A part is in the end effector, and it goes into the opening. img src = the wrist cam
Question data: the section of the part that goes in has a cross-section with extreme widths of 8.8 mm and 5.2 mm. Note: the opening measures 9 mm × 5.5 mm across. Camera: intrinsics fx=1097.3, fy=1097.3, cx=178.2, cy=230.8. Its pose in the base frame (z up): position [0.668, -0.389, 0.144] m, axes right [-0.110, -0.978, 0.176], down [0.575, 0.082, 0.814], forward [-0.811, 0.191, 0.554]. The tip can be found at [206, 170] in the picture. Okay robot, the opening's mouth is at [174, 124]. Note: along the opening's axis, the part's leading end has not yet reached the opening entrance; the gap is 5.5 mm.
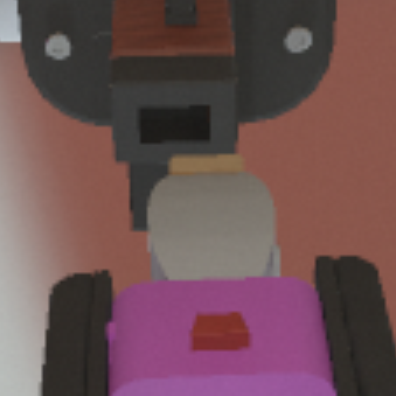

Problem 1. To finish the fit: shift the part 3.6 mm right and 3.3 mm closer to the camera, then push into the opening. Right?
No. That move goes the wrong way. Move the part 3.6 mm left and 3.3 mm closer to the camera. Then slide it straight in.
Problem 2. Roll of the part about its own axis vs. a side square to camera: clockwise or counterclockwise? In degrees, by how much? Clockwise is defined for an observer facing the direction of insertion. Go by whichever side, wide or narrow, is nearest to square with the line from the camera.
2° clockwise
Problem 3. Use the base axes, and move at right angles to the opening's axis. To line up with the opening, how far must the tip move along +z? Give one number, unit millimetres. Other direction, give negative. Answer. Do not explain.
-3.7
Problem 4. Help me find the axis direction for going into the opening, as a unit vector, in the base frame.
[-0.99, 0.11, -0.10]
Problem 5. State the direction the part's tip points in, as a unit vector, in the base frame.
[-0.99, 0.11, -0.10]
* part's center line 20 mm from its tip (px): [213, 280]
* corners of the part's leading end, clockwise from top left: [174, 156], [238, 154], [237, 184], [175, 186]
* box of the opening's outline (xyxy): [138, 105, 210, 143]
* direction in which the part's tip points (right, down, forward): [-0.02, -0.64, 0.76]
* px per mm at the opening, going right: 8.0
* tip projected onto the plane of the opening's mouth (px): [204, 144]
